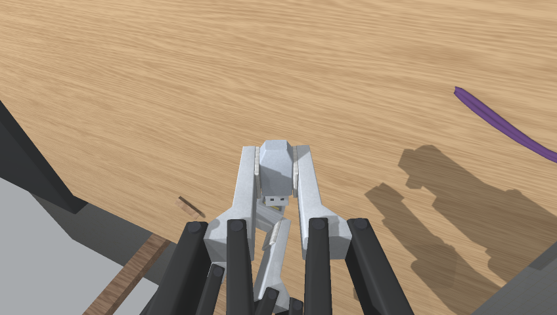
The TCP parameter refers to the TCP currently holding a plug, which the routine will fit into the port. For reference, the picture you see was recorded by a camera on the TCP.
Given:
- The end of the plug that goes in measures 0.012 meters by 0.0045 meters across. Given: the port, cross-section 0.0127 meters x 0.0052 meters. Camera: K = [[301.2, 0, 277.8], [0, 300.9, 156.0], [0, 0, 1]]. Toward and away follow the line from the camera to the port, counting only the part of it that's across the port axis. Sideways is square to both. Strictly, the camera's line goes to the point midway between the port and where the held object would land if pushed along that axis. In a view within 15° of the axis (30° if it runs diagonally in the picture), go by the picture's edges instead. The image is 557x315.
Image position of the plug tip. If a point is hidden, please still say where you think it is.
(277, 202)

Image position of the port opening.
(272, 203)

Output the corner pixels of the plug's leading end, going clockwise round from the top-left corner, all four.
(266, 199), (288, 199), (288, 205), (265, 206)

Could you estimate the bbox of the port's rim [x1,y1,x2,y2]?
[262, 196, 282, 211]

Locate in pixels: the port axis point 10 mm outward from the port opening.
(279, 194)

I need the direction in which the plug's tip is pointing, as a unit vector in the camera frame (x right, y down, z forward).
[0.01, 0.71, 0.70]

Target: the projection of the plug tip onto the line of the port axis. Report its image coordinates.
(283, 190)

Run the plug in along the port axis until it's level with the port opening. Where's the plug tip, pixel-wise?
(266, 216)

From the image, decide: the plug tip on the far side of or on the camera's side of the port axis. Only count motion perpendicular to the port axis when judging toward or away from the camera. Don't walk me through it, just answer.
camera's side

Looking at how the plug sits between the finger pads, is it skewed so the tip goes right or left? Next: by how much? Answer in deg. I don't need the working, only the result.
0°

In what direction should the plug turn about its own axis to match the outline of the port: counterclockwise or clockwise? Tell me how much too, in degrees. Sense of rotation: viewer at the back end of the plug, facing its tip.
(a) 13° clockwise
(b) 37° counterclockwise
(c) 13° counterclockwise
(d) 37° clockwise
a

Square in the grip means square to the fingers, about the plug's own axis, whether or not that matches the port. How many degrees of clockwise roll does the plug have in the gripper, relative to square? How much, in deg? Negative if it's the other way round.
0
